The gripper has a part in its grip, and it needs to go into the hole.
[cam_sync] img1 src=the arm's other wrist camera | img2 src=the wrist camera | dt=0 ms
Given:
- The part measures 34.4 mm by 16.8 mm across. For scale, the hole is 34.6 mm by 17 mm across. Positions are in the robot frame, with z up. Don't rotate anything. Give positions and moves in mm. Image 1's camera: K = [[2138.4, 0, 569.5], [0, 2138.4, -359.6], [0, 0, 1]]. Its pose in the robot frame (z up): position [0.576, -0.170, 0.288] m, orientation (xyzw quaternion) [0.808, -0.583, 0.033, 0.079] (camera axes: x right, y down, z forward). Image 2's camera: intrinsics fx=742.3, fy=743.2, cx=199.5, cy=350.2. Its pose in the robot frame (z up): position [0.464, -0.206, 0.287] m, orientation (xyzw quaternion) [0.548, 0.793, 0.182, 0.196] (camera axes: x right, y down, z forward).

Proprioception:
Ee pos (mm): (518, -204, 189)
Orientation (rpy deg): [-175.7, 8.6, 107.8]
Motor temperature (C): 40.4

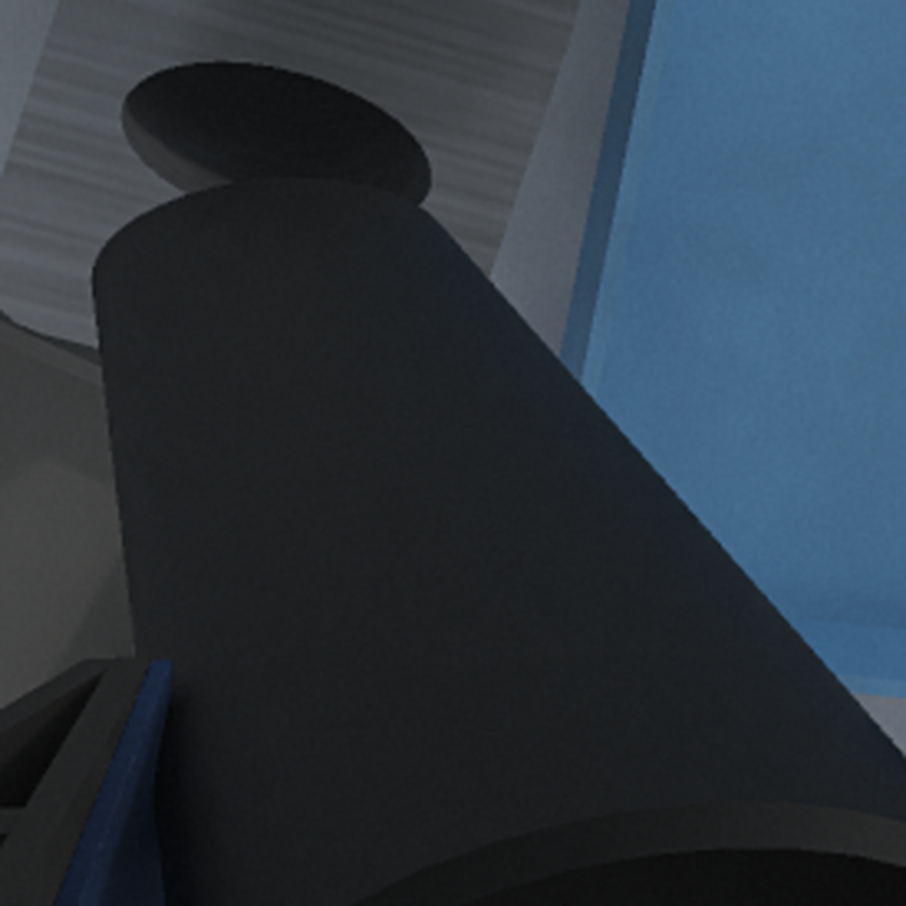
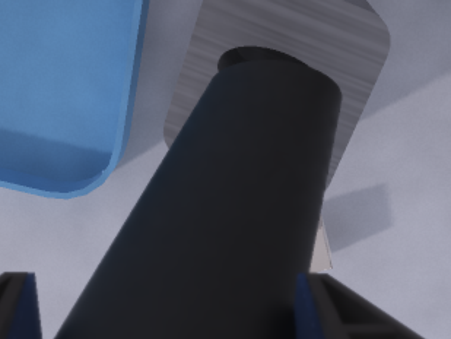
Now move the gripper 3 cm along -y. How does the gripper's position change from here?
(0, -30, 0)
